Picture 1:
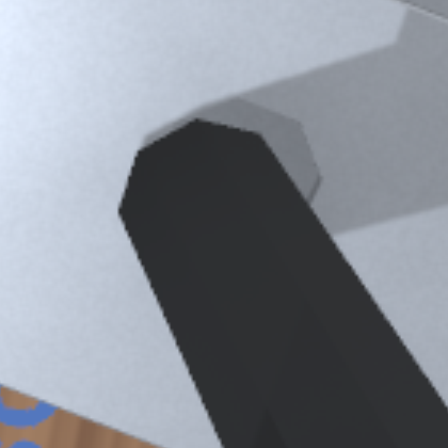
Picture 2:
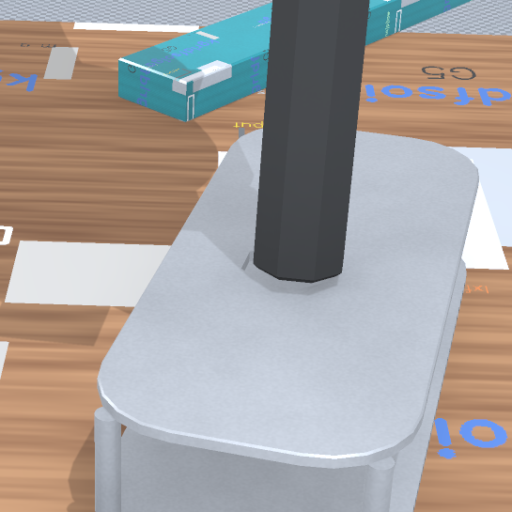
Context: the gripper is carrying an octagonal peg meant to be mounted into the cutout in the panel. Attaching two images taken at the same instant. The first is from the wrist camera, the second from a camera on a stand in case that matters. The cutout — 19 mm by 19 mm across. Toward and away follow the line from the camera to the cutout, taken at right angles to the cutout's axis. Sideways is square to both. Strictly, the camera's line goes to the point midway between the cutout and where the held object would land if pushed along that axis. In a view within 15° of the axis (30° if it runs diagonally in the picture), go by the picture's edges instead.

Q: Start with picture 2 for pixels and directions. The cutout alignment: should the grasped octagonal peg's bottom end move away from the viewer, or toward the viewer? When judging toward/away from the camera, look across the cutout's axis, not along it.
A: Away
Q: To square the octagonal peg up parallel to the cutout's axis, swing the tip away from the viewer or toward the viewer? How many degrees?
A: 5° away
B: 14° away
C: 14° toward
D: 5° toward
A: A
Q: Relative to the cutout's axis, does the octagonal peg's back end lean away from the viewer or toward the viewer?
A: Away
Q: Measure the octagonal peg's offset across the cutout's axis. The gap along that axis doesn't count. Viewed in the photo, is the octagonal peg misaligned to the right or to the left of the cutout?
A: Right
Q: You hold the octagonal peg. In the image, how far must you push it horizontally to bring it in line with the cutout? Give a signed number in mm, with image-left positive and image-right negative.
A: +2.1 mm
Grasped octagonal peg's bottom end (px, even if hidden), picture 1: [201, 196]
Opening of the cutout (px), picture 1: [234, 180]
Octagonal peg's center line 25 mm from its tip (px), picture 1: [244, 272]
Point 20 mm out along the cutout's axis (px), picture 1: [253, 232]
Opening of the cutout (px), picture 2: [288, 266]
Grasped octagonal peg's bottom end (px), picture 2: [298, 266]
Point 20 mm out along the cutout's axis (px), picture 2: [293, 182]
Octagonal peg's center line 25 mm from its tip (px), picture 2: [308, 154]
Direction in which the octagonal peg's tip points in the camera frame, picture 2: [-0.05, 0.91, 0.42]
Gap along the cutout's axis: 2.1 mm
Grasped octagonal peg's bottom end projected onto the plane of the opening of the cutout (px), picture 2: [297, 274]
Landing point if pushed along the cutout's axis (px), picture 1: [199, 190]
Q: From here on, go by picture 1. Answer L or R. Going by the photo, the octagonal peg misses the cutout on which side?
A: L
